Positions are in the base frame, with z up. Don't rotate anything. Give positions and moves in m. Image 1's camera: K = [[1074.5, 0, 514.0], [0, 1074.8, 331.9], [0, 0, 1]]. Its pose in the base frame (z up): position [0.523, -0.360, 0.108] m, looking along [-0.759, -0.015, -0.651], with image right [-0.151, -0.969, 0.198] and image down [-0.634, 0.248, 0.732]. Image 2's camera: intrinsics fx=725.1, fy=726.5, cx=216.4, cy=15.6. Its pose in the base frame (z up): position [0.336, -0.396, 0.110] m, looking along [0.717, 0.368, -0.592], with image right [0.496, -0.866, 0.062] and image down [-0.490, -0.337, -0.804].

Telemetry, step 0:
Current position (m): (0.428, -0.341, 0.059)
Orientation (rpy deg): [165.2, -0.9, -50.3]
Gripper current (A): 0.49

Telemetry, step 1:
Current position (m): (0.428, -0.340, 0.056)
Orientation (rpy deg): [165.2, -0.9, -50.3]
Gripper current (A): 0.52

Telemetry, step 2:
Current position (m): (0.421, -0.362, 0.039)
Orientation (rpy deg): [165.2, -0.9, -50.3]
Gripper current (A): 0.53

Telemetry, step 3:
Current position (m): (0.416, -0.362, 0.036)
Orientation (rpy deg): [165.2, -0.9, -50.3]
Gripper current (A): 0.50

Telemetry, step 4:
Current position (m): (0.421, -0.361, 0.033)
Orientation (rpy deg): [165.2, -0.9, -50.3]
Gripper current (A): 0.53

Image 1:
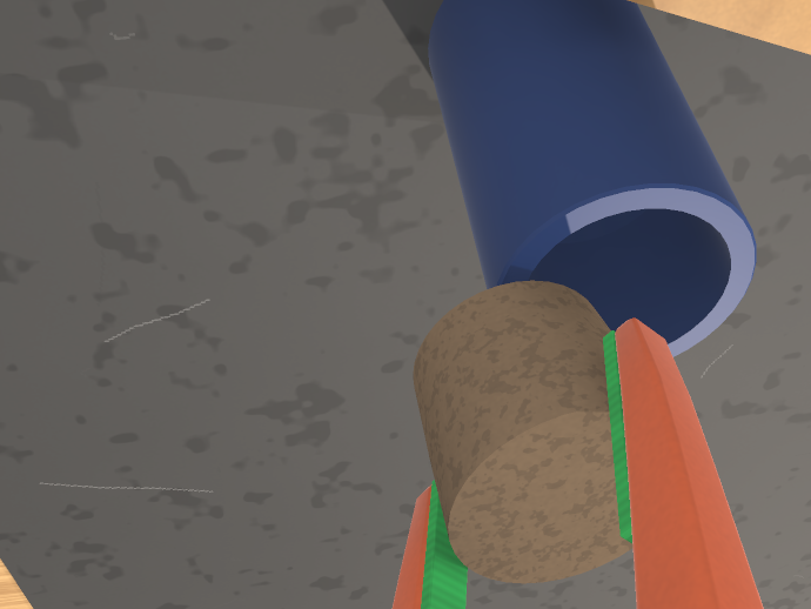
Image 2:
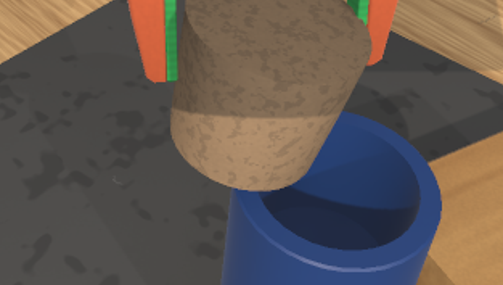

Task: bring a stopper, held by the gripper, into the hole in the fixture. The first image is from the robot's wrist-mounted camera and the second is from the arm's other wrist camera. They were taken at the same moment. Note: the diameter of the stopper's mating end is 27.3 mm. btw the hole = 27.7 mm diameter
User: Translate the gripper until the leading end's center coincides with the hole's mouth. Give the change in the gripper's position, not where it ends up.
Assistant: (0.003, -0.017, -0.004)
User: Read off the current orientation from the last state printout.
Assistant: [165.2, -0.9, -50.3]
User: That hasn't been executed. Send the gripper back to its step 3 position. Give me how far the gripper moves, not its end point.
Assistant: (-0.005, -0.001, 0.003)
